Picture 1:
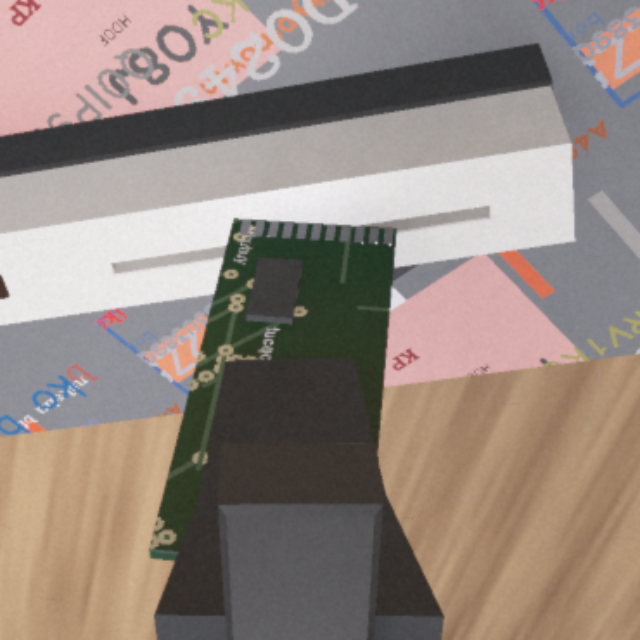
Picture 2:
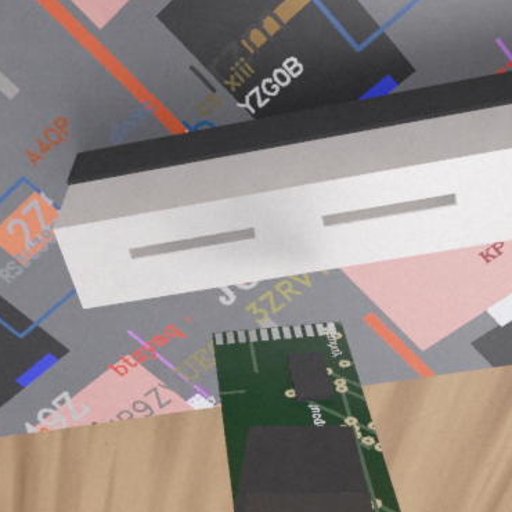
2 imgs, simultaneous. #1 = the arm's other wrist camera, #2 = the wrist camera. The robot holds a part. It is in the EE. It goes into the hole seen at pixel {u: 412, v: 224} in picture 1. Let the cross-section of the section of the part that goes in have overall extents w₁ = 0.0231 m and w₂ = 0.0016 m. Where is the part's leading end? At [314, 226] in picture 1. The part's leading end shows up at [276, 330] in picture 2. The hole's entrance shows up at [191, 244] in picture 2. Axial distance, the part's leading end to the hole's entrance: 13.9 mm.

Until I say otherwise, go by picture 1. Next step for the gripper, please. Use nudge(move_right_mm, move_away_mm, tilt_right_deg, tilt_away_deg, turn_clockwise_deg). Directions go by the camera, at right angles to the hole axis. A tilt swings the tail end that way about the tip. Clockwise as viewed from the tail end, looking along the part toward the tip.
nudge(14.3, 11.5, 8, -1, -10)
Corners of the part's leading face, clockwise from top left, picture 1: [233, 217], [397, 227], [396, 236], [234, 226]
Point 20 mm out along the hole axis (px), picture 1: [425, 305]
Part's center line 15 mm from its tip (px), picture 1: [302, 294]
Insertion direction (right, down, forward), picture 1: [0.04, -0.63, 0.77]
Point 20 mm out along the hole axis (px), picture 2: [182, 306]
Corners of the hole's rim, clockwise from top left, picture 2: [128, 249], [253, 228], [255, 238], [131, 259]
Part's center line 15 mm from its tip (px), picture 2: [287, 380]
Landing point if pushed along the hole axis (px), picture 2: [277, 286]
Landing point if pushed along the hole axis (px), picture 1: [311, 172]
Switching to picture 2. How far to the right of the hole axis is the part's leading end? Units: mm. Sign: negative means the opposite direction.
+17
